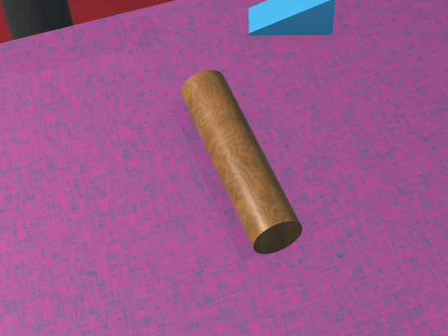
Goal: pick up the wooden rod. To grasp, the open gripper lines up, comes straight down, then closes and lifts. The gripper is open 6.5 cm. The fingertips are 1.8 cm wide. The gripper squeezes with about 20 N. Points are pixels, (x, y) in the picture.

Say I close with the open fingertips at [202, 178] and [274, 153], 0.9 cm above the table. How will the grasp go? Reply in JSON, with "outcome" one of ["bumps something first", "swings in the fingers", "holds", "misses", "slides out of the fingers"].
{"outcome": "holds"}
